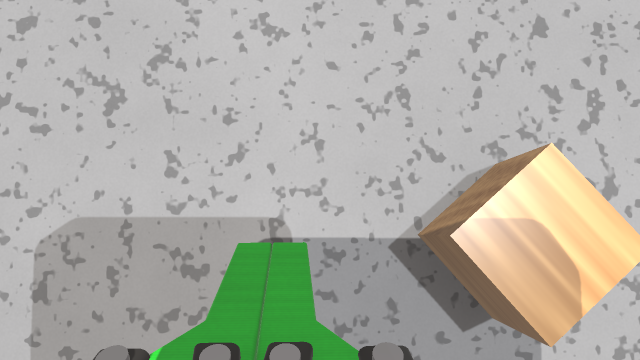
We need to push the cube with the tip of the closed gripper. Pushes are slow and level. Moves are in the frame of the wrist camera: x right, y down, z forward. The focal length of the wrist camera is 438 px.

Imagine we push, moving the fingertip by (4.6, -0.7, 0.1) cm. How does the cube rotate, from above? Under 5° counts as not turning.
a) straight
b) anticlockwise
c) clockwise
c

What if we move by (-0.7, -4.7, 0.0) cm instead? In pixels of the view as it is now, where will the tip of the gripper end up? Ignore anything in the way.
(244, 79)

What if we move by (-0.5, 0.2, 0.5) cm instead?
(254, 284)

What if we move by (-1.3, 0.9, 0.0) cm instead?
(219, 320)
